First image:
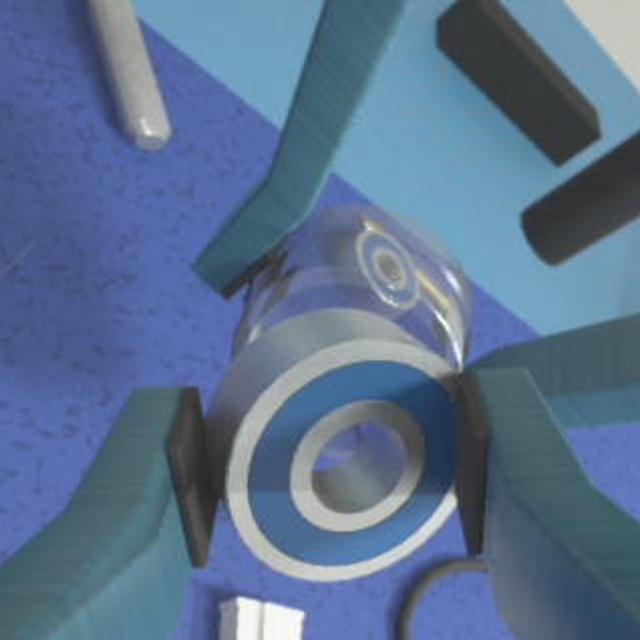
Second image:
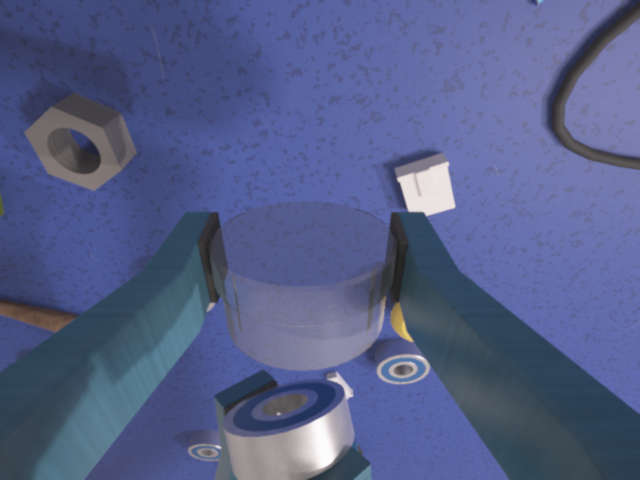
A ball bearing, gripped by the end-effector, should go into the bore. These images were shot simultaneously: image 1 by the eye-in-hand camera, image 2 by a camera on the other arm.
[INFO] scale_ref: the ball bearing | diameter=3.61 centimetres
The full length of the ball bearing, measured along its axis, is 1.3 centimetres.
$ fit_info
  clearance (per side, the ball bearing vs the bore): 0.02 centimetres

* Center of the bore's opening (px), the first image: x=344, y=374
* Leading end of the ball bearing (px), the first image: x=324, y=428
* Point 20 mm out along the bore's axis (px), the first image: x=327, y=443
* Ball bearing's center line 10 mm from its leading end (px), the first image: x=351, y=459
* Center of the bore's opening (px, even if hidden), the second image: x=305, y=312
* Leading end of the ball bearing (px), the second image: x=285, y=403
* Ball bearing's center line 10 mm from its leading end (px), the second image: x=292, y=437
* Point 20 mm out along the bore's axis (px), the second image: x=306, y=364
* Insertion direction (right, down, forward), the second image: [0.00, -0.88, -0.47]
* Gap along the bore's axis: 28 mm
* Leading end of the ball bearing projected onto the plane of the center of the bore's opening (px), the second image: x=280, y=330
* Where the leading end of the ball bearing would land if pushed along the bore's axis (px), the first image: x=350, y=328
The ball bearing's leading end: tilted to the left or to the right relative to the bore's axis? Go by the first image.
Left
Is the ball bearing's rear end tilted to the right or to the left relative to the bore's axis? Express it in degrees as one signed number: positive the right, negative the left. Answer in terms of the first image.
26.8
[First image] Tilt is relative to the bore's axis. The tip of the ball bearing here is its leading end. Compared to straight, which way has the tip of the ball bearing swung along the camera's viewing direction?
Away from the camera
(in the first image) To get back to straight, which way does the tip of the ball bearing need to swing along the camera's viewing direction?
Toward the camera
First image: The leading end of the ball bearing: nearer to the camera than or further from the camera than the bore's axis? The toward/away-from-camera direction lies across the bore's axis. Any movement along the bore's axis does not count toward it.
Nearer
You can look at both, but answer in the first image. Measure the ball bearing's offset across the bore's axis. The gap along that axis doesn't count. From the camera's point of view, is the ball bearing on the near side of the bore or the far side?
The near side.
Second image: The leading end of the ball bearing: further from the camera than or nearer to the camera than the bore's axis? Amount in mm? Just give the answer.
7 mm nearer
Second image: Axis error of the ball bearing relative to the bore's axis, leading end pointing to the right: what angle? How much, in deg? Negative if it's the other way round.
-9.8
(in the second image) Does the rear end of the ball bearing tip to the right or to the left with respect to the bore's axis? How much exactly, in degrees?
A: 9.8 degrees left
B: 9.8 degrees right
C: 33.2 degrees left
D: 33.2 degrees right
B
